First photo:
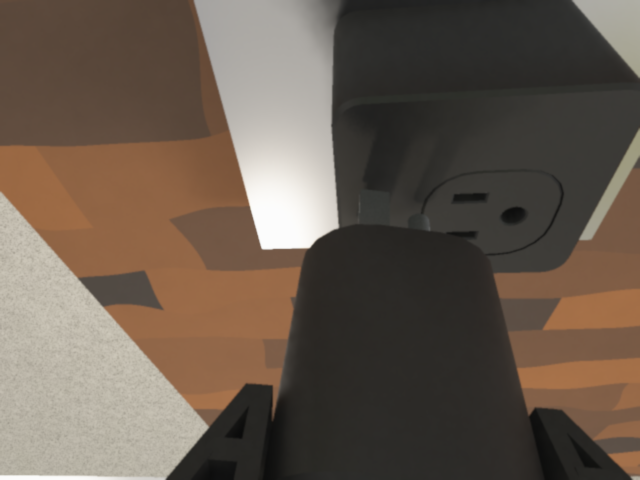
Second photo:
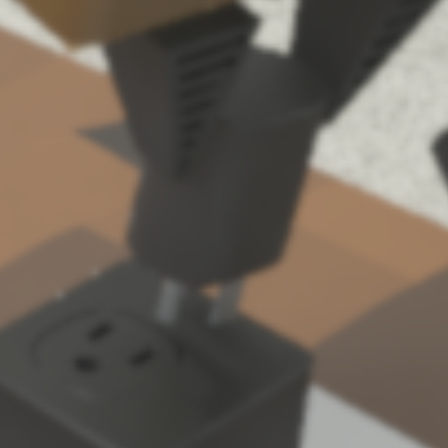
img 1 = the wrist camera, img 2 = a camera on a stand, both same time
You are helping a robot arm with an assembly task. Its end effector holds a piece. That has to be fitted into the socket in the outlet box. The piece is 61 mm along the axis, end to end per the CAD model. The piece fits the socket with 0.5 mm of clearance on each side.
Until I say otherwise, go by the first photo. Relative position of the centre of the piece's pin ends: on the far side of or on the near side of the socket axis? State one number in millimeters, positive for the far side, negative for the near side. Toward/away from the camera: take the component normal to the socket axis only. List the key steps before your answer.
The first photo: tip at (392, 217), socket at (487, 217)
The second photo: tip at (186, 311), socket at (106, 352)
Let g be the gap along the axis, d the offset away from the first photo's camera, and s the offset to the right in the first photo
s ≈ -20.8 mm
In the first photo it looks -5.9 mm out along the axis: 0.75 g + 0.65 d + 0.08 s = -5.9
In the second photo it looks 17.2 mm across the axis (right is positive): -0.91 d - 0.42 s = 17.2
Solving: g = 2.4 mm, d = -9.3 mm
=> -9.3
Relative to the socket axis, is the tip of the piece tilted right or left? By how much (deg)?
2 degrees right
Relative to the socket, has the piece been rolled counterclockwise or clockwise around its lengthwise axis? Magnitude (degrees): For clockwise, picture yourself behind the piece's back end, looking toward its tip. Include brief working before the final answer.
Across its tip, its midline runs from (356, 212) to (428, 221)
Matched to the socket, that would run from (356, 216) to (429, 217)
So it's rolled about 8° clockwise
=> 8 degrees clockwise
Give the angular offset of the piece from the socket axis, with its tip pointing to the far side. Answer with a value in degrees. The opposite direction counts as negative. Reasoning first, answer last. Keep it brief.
If it were straight, the piece would be seen about 47° from end-on
It's seen about 40° from end-on
Its back end leans 47 - 40 = 7° to the near side, so its tip points to the far side
=> 7
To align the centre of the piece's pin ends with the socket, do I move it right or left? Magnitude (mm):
20.8 mm right
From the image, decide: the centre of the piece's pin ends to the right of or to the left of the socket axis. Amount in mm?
20.8 mm left
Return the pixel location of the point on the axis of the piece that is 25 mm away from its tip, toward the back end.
(394, 302)
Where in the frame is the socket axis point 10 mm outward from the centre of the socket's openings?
(497, 250)
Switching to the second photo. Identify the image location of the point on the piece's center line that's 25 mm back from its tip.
(210, 221)
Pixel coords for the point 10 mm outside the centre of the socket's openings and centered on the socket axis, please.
(108, 316)
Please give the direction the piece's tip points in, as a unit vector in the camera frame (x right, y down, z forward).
[-0.08, 0.81, 0.59]
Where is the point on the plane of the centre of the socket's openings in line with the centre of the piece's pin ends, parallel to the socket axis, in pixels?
(185, 320)
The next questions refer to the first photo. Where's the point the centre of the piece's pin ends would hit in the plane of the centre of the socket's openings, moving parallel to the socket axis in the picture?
(391, 209)
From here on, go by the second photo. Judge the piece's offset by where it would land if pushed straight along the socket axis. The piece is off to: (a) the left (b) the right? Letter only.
b
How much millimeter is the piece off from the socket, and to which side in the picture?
16.9 mm to the right
